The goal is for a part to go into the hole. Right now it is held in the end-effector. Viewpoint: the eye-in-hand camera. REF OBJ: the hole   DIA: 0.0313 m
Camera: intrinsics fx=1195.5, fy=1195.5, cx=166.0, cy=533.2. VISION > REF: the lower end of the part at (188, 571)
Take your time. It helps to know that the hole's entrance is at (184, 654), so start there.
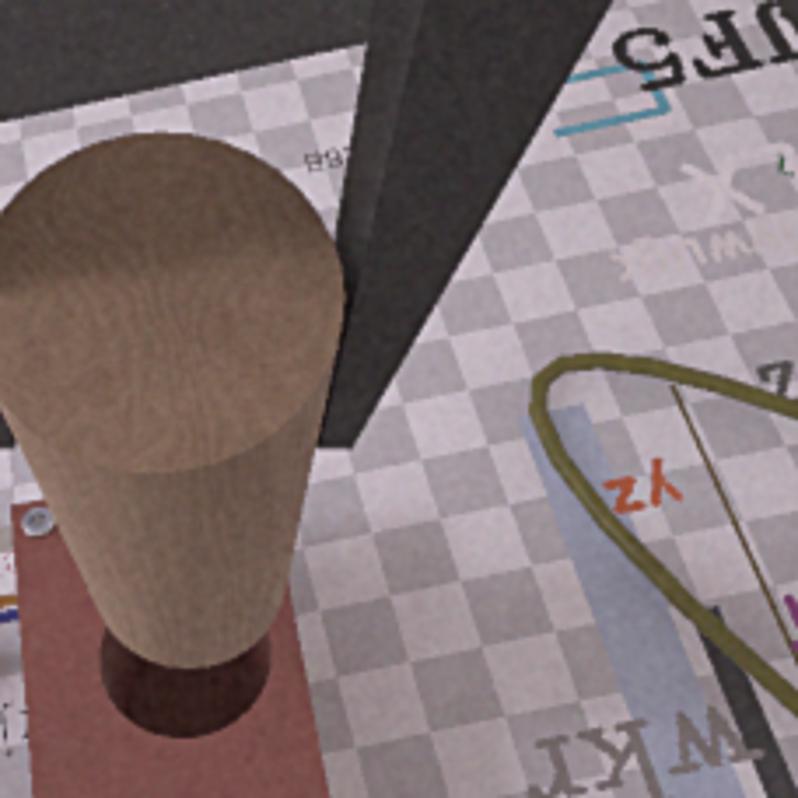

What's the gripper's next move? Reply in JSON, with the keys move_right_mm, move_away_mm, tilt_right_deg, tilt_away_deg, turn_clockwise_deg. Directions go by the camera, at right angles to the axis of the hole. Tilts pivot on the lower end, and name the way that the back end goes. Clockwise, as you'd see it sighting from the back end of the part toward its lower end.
{"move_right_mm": -3.9, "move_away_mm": -1.2, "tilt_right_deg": -1, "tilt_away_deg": 11, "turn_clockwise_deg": 0}
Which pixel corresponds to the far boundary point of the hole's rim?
(167, 578)
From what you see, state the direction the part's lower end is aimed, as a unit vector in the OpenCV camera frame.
[0.05, 0.27, 0.96]
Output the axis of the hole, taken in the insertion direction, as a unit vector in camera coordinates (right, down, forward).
[0.11, 0.45, 0.89]
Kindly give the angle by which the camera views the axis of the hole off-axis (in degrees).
21.5
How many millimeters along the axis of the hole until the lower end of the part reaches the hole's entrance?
31.3 mm
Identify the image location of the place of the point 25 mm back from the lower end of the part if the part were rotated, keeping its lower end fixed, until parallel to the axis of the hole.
(172, 495)
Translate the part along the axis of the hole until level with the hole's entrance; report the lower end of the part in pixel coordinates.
(204, 643)
